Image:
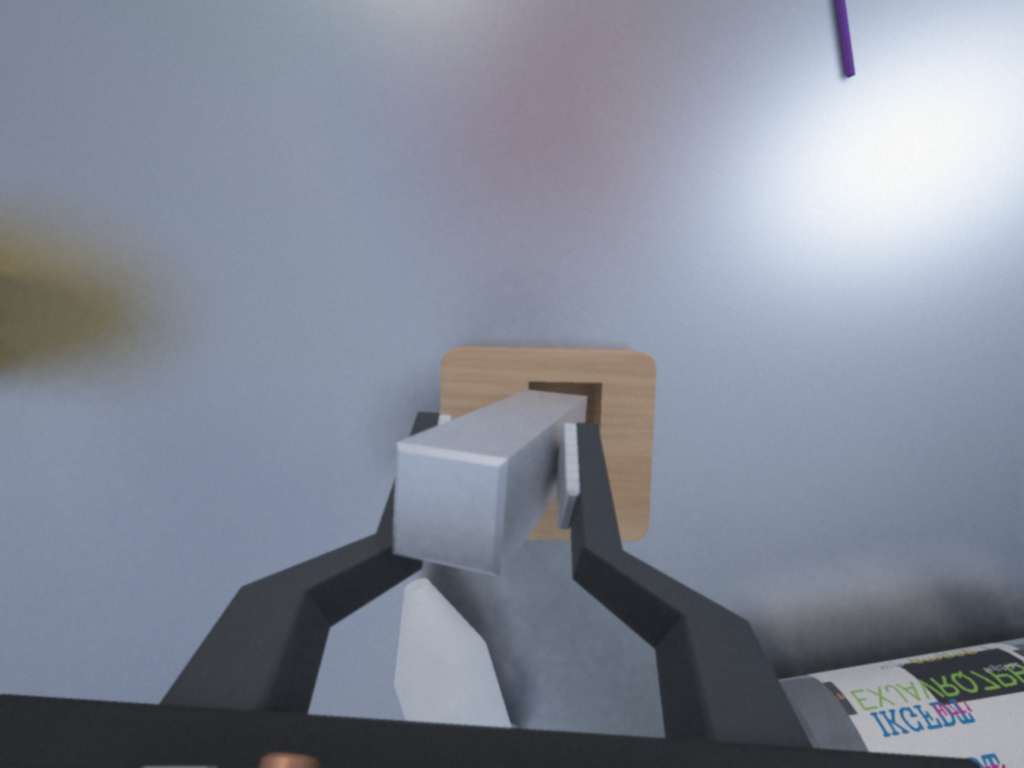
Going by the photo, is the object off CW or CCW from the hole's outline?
It's off 3° CW.
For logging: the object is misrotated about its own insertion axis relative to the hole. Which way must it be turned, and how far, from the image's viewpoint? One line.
counterclockwise 3 degrees
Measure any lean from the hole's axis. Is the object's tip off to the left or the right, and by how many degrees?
The right, 17°
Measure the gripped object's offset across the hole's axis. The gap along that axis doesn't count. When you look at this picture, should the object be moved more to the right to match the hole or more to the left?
right
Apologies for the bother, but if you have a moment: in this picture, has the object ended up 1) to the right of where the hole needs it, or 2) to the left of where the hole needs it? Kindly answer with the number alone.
2
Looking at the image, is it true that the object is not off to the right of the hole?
Yes
